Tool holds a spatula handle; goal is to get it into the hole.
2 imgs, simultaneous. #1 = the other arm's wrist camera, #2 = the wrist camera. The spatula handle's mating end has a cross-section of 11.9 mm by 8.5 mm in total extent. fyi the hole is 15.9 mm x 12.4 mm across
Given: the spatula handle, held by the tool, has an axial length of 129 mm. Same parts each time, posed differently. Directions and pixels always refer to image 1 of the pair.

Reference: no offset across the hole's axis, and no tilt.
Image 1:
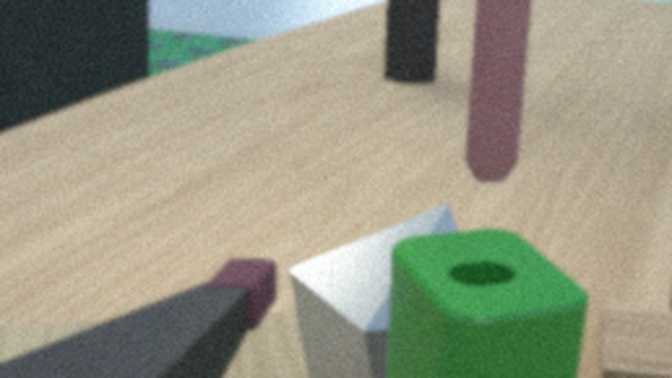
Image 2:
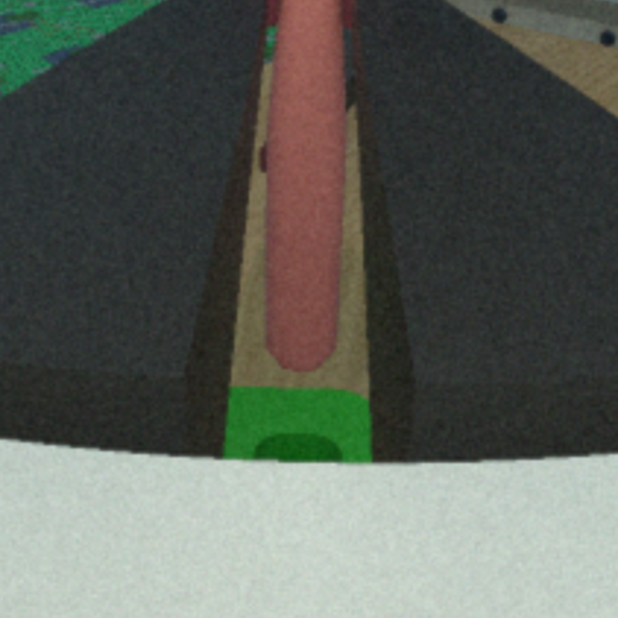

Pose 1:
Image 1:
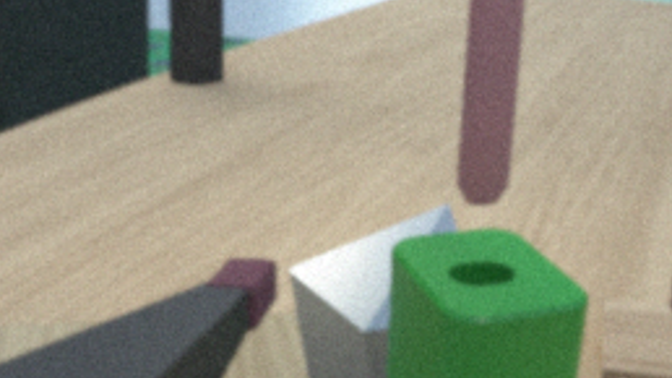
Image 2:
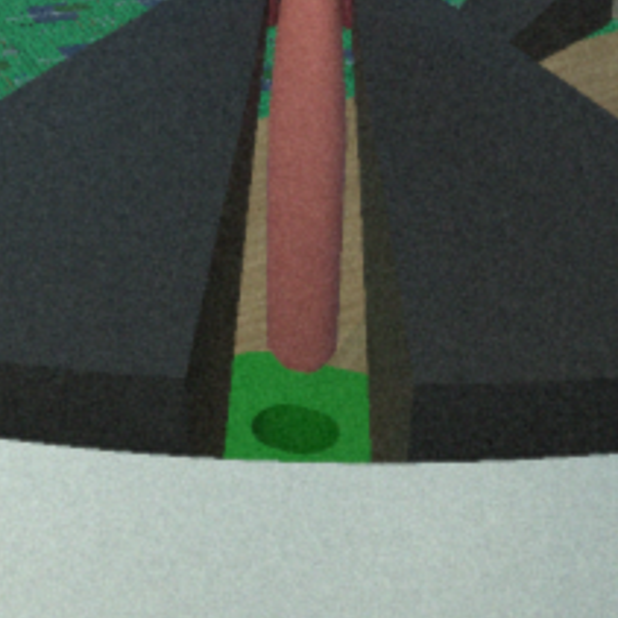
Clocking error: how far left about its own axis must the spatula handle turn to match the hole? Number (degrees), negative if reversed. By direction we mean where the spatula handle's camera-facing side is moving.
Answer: 0.0
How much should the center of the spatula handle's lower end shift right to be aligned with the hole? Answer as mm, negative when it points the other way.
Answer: 1.5
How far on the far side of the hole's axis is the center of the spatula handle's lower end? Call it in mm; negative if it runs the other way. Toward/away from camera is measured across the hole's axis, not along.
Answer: 0.6
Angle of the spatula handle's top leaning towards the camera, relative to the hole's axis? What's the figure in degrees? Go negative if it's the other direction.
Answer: -0.1
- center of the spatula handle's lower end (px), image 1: (481, 201)
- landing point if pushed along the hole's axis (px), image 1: (475, 271)

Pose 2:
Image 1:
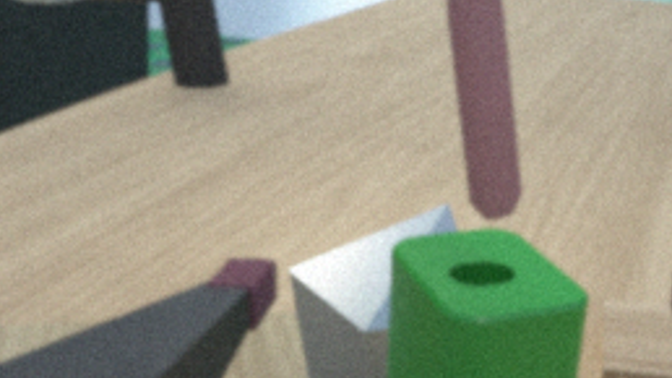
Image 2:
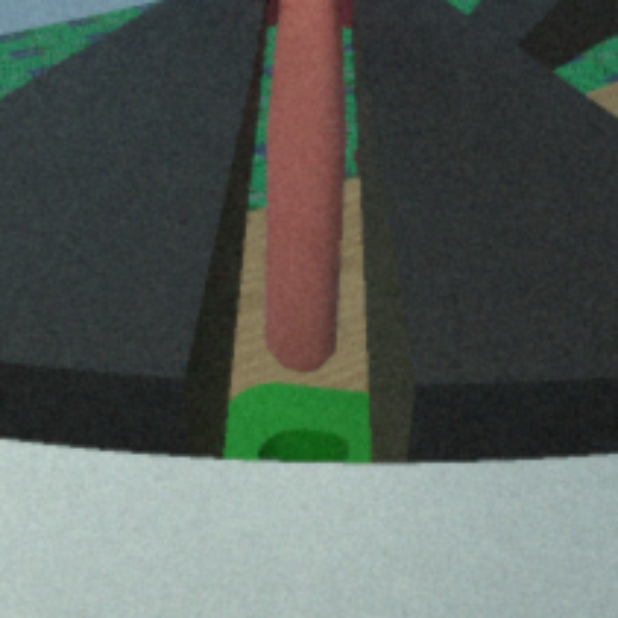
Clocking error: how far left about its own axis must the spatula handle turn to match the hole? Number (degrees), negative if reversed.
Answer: 4.1
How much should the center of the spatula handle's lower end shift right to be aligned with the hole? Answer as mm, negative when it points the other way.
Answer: -2.3
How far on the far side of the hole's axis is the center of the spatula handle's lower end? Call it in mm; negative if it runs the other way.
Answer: -4.0
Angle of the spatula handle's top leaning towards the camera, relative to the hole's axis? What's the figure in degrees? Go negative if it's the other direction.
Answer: 2.0
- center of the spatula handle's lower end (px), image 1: (497, 214)
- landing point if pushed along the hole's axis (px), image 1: (491, 281)
